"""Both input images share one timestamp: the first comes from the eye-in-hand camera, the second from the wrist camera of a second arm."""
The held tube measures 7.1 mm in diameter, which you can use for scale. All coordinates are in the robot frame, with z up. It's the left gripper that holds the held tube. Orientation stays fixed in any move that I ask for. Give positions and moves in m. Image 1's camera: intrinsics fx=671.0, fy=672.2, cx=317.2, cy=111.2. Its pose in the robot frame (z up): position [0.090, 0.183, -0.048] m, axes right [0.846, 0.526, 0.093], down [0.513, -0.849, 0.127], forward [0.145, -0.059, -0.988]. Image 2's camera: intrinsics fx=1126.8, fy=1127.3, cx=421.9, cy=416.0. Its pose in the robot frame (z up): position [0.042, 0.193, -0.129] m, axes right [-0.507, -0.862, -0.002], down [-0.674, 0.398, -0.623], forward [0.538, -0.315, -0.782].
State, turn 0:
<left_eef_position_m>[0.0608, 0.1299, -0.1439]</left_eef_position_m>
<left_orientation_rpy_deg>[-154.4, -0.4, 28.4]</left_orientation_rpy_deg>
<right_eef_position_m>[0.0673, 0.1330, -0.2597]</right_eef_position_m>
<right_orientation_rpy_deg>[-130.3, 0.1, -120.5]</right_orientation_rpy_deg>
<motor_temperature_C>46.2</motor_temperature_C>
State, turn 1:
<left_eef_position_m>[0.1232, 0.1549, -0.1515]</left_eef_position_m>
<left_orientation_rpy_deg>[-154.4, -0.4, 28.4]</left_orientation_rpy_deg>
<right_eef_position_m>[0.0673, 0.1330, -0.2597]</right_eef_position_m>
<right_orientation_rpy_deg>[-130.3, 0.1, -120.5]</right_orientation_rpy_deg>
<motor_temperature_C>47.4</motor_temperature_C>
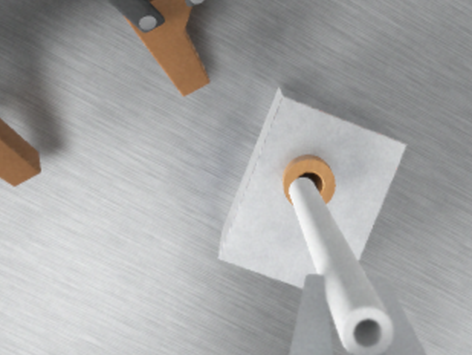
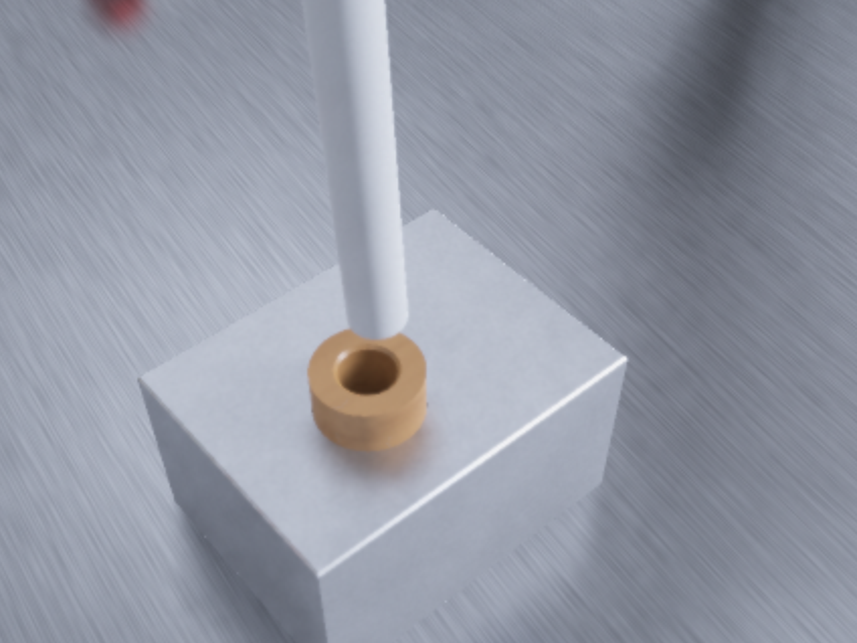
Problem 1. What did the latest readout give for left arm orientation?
[-154.4, -0.4, 28.4]

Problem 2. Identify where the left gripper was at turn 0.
[0.0608, 0.1299, -0.1439]
